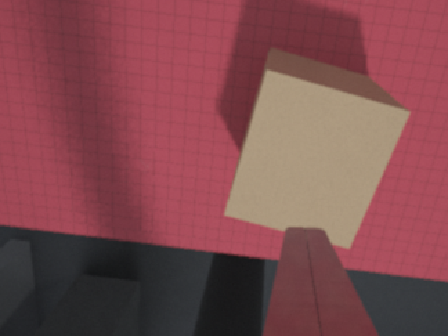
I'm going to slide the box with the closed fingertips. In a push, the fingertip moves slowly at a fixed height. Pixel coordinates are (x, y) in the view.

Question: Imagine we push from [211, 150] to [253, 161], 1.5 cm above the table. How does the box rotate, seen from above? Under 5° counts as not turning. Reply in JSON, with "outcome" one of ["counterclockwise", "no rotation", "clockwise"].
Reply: {"outcome": "counterclockwise"}
